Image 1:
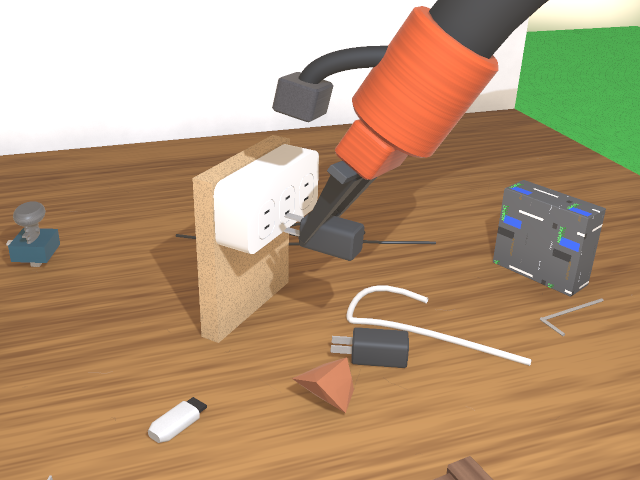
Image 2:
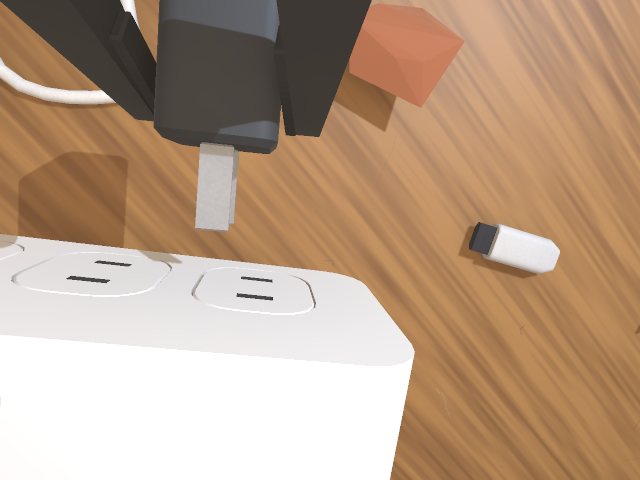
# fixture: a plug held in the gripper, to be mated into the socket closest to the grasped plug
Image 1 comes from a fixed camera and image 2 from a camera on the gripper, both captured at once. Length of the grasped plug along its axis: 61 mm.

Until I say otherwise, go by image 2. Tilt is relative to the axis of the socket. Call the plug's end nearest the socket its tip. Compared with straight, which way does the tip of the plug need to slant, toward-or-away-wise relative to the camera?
Away from the camera
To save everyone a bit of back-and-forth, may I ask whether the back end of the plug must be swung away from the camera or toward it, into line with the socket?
Toward
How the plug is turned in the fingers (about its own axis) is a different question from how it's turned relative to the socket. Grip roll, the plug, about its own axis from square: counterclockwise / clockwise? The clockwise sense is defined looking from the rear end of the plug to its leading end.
Counterclockwise
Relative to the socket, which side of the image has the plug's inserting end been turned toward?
Right
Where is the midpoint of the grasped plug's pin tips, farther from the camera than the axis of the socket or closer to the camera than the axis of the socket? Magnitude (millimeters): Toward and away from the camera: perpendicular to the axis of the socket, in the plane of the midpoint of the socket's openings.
Farther, 4 mm
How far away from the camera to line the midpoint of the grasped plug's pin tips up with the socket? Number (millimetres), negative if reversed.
-4
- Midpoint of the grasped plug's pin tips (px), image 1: (286, 222)
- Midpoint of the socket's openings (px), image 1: (266, 219)
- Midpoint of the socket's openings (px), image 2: (256, 287)
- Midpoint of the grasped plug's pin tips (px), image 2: (215, 226)
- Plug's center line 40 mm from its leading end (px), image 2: (229, 28)
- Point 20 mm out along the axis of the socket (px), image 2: (267, 193)
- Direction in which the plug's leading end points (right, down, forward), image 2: [-0.10, 0.99, 0.13]
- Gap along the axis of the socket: 11 mm
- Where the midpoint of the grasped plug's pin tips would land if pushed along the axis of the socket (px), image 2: (210, 277)
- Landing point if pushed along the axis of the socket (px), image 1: (273, 218)
